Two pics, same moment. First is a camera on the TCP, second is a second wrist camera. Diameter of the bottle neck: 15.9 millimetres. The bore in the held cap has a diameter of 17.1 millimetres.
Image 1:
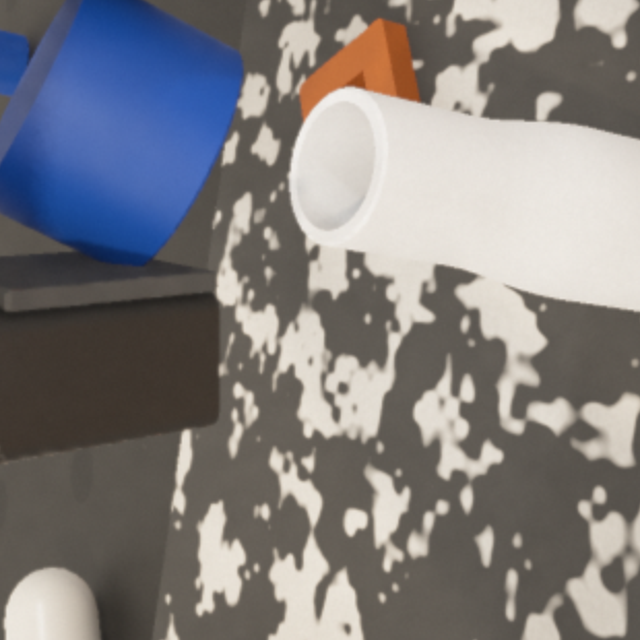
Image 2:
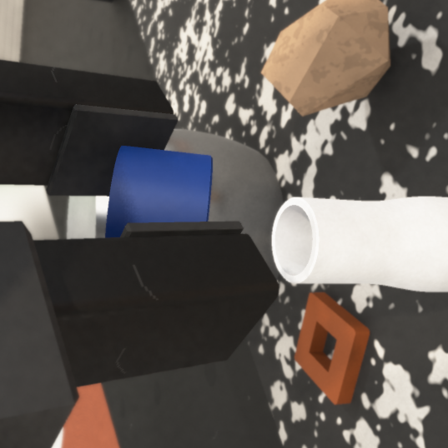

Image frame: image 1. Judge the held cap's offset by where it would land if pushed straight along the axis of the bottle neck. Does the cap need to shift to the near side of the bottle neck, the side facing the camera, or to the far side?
far

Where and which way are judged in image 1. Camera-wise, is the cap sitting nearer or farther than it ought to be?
nearer

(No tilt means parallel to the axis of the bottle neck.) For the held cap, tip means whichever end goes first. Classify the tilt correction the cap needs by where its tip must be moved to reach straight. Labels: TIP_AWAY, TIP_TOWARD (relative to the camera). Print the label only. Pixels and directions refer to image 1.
TIP_AWAY

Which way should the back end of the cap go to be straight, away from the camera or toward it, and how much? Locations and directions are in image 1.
Toward the camera, 13 degrees.

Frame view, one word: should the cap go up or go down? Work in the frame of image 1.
up

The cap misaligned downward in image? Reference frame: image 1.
Yes

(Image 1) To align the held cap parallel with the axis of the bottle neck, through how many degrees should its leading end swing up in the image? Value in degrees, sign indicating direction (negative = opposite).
16
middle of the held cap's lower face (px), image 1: (179, 161)
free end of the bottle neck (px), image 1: (333, 165)
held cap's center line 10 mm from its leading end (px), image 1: (75, 108)
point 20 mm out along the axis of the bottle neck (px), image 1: (154, 130)
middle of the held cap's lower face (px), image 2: (204, 221)
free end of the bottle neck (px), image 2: (292, 240)
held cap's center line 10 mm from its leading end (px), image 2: (142, 214)
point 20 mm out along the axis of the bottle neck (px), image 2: (191, 237)
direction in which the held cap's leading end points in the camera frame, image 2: [0.99, 0.11, 0.00]
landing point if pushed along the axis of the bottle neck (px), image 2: (314, 225)
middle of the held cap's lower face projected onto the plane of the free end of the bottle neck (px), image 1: (372, 197)

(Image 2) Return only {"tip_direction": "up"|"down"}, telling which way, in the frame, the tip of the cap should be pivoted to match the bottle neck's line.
{"tip_direction": "up"}

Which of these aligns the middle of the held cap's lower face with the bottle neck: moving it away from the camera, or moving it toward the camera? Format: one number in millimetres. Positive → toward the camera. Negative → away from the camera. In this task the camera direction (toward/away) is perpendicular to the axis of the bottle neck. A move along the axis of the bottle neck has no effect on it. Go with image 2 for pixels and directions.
-6.9

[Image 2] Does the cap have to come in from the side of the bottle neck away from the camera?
No
